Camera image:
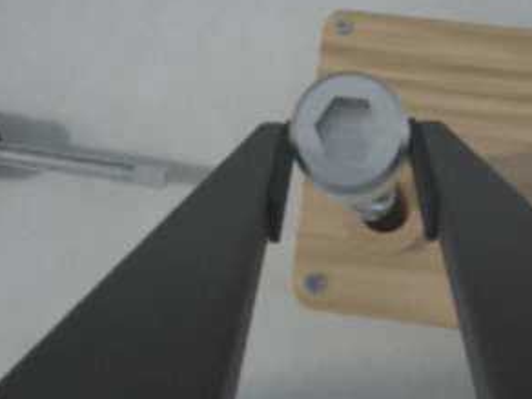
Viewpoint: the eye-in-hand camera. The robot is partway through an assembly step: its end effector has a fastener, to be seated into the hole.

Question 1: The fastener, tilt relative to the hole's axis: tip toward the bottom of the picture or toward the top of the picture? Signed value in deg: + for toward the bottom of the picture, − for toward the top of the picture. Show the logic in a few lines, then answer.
Tip at [369, 193]
50 mm back along its center line: [356, 153]
If it were straight, that would be at [378, 153]
The difference has a component of 0.2 px toward the top of the picture
At about 5.98 px/mm, that's 0.2 / 5.98 = 0.0 mm
Its rear end leans asin(0.0 / 50) = 0° that way
=> 0
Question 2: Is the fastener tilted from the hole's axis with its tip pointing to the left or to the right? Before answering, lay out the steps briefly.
Tip at [369, 193]
50 mm back along its center line: [356, 153]
If it were straight, that would be at [378, 153]
The difference has a component of 21.7 px to the left
At about 5.64 px/mm, that's 21.7 / 5.64 = 3.8 mm
Its rear end leans asin(3.8 / 50) = 4° that way, so its tip points to the right
=> Right
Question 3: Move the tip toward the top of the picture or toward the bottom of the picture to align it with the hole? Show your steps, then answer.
Tip at [369, 193], hole at [384, 203]
Gap along the axis ≈ 11.1 mm
Pushed straight in, it lands at [368, 199]
Its miss has a component of 3.3 px toward the top of the picture
Scale that way ≈ 4.44 px/mm
Offset = 3.3 / 4.44 = 0.7 mm
=> Down
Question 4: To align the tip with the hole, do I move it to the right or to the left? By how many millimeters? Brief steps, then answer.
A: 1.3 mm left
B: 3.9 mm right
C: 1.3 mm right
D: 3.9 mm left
Tip at [369, 193], hole at [384, 203]
Gap along the axis ≈ 11.1 mm
Pushed straight in, it lands at [368, 199]
Its miss has a component of 15.7 px to the left
Scale that way ≈ 4.06 px/mm
Offset = 15.7 / 4.06 = 3.9 mm
=> B
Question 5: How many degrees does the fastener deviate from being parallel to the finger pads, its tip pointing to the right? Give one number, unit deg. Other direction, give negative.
4
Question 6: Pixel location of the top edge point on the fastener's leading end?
[369, 167]
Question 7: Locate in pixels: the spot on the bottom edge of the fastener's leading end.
[370, 220]
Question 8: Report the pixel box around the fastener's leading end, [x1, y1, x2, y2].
[345, 167, 394, 220]
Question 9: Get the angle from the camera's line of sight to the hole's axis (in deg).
7
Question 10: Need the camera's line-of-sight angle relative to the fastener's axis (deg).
8
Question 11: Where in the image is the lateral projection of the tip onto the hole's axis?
[386, 196]
